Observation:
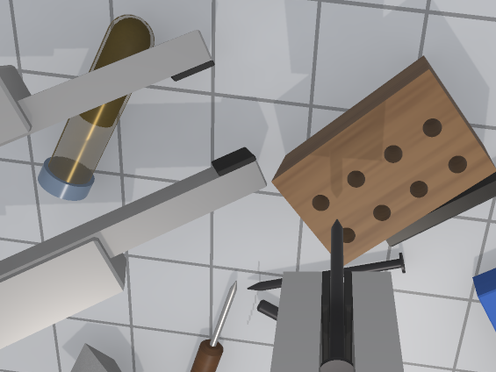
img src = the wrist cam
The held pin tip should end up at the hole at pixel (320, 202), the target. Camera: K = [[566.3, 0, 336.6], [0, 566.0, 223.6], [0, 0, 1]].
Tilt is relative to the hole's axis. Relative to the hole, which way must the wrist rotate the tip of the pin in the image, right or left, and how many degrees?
Right, 6 degrees
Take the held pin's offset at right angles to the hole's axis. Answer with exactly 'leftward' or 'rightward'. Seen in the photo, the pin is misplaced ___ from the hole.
rightward
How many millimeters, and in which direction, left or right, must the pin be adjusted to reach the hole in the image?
6.7 mm, left
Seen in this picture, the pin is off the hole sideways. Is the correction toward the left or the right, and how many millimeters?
Toward the left, 6.7 mm
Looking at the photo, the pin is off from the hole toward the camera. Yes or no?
No
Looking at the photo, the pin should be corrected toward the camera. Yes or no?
Yes
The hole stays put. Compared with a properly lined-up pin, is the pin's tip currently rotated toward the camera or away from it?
The tip is rotated 7° toward the camera.
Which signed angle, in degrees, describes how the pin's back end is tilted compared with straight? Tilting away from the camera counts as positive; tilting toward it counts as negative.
+7°
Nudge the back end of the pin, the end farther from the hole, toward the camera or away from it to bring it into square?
Toward the camera
